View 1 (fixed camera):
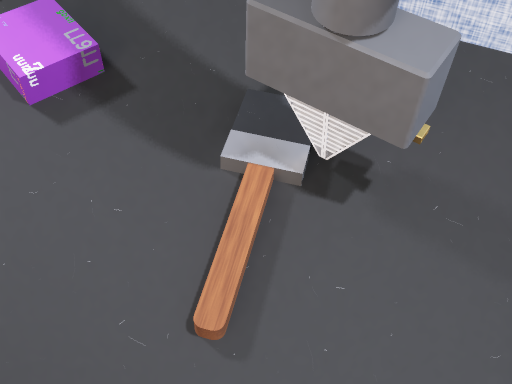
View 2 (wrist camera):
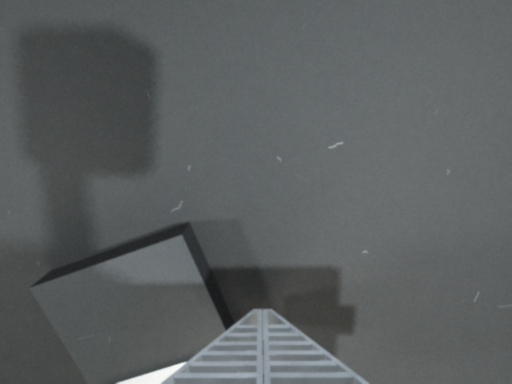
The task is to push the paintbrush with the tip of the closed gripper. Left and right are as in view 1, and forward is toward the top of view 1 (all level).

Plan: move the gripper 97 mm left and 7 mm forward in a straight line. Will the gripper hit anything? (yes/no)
yes
